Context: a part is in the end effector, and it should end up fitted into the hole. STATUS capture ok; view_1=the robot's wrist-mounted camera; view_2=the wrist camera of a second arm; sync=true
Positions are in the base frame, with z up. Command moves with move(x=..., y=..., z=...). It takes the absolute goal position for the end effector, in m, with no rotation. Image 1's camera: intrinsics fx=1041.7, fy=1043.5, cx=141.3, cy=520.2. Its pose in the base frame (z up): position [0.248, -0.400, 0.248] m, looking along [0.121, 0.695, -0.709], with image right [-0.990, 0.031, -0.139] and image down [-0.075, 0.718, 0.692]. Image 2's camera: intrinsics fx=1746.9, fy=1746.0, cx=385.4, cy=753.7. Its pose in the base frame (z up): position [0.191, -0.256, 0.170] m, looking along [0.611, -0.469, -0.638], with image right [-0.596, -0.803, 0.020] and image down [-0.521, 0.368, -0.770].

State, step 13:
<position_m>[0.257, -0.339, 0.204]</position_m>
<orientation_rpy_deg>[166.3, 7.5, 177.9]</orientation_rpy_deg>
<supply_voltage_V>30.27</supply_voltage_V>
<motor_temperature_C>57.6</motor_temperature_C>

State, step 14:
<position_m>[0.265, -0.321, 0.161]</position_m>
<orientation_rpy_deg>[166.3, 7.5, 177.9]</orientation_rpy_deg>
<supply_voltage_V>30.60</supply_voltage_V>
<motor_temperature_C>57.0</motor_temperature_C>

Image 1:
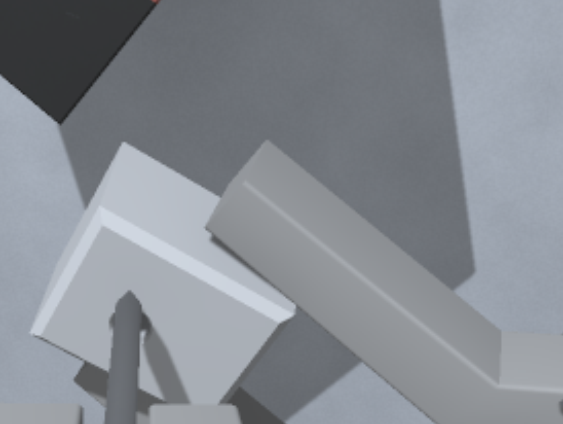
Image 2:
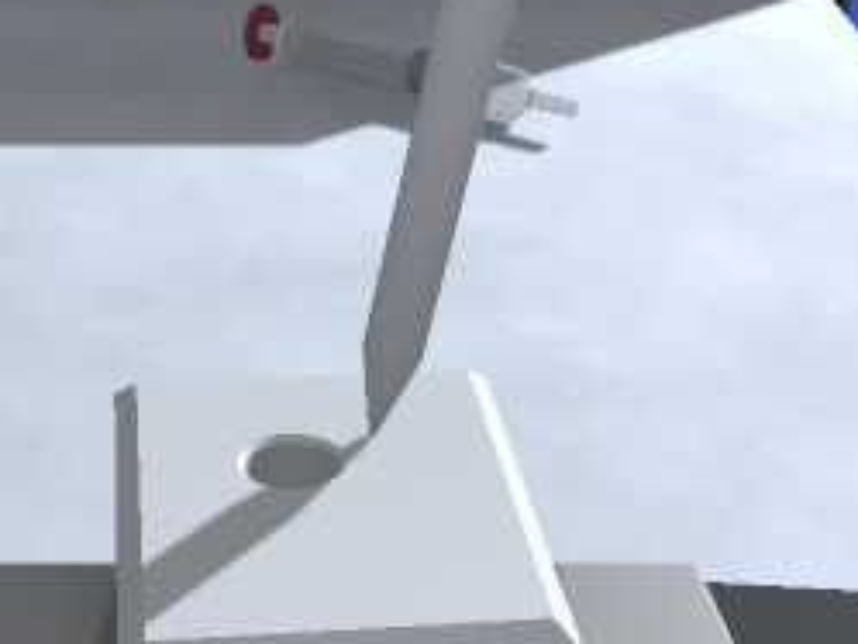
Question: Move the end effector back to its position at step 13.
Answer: move(x=0.257, y=-0.339, z=0.204)

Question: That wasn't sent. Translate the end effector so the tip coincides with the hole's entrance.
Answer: move(x=0.265, y=-0.315, z=0.161)

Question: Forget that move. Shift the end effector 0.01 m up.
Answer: move(x=0.265, y=-0.321, z=0.171)

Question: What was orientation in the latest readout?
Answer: [166.3, 7.5, 177.9]
